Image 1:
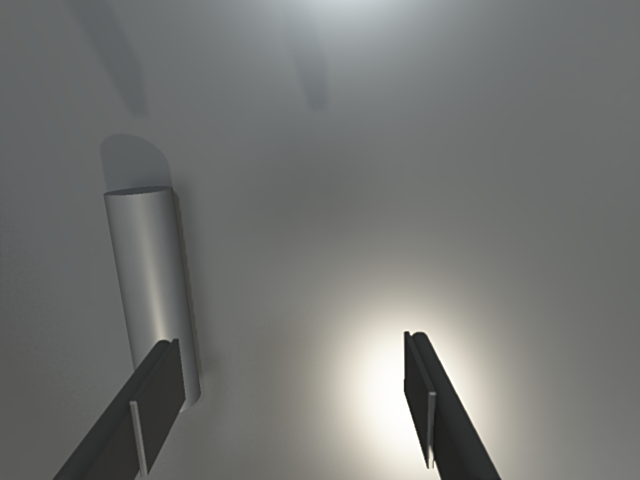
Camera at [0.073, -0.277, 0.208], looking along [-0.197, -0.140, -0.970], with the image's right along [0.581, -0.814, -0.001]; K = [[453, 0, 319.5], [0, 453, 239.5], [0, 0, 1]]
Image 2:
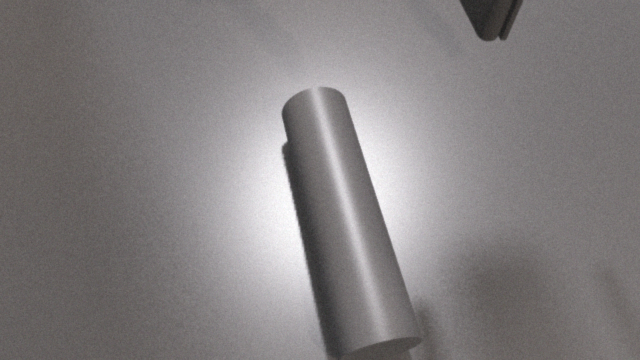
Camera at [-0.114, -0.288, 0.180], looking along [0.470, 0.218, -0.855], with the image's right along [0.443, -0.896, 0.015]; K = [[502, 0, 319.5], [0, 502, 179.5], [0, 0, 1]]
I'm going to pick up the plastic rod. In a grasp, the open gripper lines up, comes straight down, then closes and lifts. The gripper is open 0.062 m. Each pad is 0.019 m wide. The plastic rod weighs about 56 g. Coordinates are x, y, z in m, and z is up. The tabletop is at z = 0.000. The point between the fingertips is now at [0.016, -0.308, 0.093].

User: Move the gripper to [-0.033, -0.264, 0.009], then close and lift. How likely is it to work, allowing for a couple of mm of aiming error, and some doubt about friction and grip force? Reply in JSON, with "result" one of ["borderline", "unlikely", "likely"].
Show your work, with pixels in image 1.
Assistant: Open fingertips: [100, 303] and [231, 298]
Their height above the table: 0.009 m
Way in: clear.
The fingers overlap it by 0.019 m from their tips.
Width at the pads: 0.027 m
Once gripped, the pads press on it head-on.
Weight: about 56 g
Center of mass: [155, 300], 0.002 m horizontally from the middle of where it's gripped
The pads can hold that.
Answer: {"result": "likely"}

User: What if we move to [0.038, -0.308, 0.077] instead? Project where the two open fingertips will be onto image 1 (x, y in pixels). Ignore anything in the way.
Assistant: [234, 290] and [438, 283]

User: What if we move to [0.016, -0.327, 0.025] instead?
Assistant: [265, 309] and [409, 305]

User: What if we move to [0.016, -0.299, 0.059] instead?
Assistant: [188, 305] and [365, 299]

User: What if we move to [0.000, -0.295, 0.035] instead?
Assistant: [176, 306] and [328, 301]

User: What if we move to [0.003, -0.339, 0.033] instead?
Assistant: [270, 355] and [416, 351]

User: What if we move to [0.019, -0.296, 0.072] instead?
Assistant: [174, 308] and [367, 301]
